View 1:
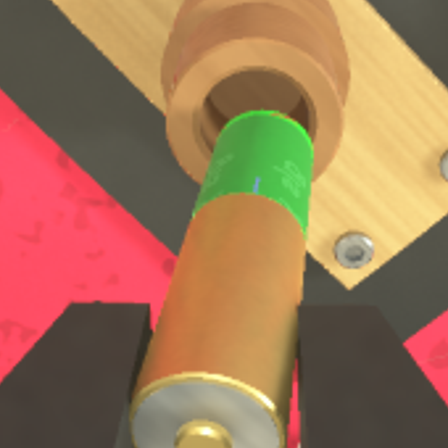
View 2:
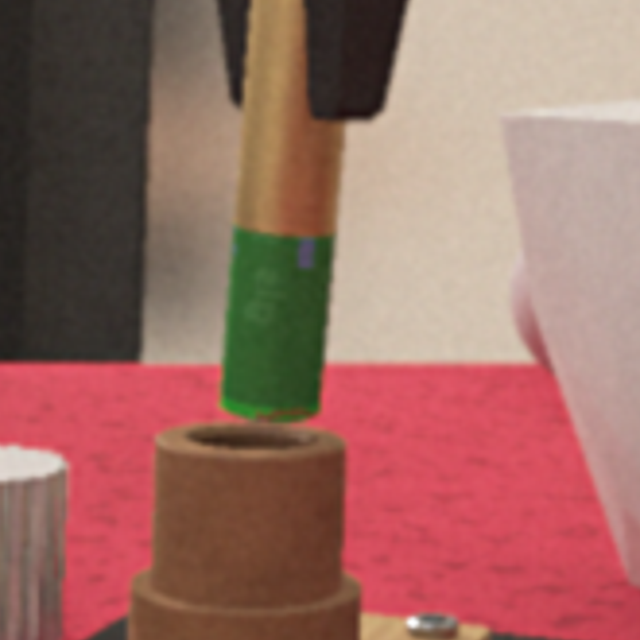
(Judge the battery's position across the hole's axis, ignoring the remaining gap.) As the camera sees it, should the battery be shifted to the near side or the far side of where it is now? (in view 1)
the near side

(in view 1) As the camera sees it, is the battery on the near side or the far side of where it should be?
the far side

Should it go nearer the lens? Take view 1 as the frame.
Yes

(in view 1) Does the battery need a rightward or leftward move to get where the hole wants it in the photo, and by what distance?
Leftward, 1.1 mm

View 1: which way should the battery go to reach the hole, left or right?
left

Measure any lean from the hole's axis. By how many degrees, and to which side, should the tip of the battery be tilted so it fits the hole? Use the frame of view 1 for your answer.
5° to the left

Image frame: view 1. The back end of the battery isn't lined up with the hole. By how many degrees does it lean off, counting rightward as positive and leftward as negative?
-5°

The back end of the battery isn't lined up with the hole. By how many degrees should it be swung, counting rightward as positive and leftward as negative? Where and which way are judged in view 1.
+5°
